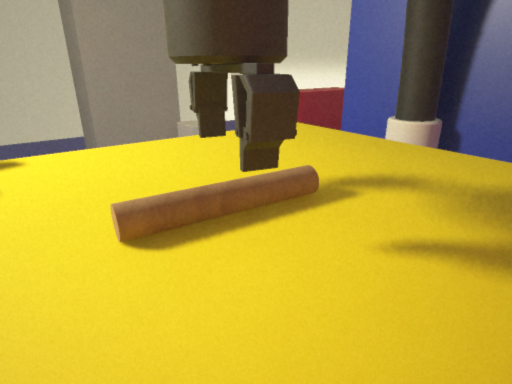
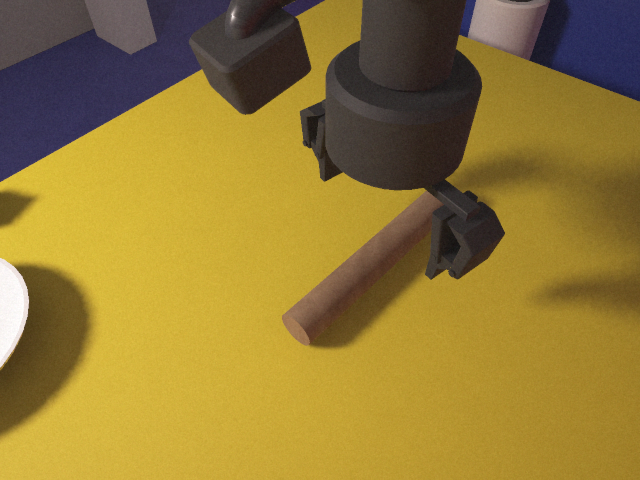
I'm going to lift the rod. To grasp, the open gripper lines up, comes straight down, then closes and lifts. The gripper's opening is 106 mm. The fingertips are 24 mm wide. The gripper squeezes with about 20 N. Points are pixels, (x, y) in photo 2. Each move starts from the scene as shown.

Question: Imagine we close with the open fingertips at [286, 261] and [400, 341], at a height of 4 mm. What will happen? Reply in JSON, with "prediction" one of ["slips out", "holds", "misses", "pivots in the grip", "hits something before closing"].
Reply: {"prediction": "holds"}

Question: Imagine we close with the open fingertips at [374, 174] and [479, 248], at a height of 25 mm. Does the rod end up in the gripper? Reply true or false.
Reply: false

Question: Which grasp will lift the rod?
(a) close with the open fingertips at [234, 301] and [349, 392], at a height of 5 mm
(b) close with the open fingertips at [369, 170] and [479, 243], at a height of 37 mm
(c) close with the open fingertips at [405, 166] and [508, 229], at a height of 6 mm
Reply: (a)
